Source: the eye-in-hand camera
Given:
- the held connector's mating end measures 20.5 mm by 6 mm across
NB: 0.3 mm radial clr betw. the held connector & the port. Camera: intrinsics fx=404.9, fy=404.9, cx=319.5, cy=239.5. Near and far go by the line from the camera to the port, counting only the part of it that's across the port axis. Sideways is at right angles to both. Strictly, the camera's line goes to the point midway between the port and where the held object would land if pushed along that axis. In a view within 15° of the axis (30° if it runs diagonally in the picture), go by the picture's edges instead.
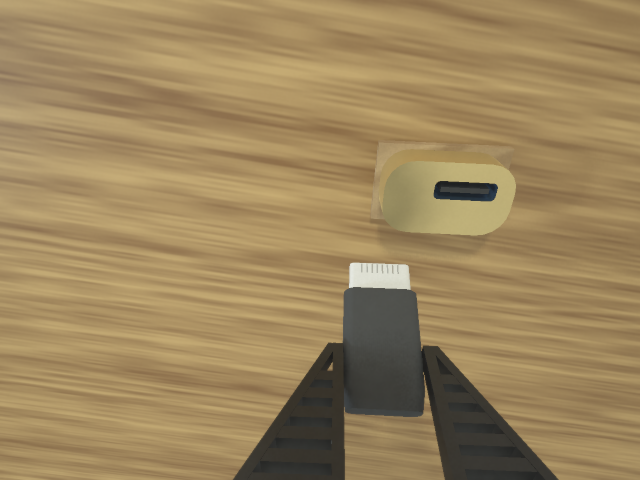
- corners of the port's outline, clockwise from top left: (435, 180), (499, 183), (494, 201), (432, 198)
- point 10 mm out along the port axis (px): (474, 203)
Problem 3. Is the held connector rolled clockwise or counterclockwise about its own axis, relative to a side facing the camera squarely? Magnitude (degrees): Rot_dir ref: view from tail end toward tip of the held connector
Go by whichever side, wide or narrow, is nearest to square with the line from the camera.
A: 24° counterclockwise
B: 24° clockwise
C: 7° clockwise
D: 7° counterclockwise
C
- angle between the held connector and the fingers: 21°
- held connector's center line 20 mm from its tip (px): (380, 320)
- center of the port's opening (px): (465, 191)
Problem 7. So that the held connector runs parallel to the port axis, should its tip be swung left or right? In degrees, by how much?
12° left
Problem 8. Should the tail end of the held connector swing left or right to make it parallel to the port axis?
right
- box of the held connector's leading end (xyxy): [349, 262, 409, 272]
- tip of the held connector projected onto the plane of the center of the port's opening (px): (376, 254)
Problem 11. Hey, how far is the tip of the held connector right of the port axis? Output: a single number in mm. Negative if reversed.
-36.6
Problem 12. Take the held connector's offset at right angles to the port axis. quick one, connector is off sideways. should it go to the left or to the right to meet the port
to the right
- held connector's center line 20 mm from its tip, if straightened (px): (384, 302)
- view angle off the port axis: 28°
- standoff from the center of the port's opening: 8.6 mm
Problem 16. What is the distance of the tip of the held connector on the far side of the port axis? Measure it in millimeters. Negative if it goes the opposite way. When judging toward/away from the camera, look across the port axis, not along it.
+11.0
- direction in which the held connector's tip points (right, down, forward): [0.05, -0.83, 0.56]
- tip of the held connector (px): (378, 267)
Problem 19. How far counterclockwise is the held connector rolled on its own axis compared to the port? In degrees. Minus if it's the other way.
+2
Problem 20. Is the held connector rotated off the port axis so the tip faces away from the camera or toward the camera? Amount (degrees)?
24° toward
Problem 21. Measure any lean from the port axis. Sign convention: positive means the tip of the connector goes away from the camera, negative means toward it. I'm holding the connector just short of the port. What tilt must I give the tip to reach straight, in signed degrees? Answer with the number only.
24
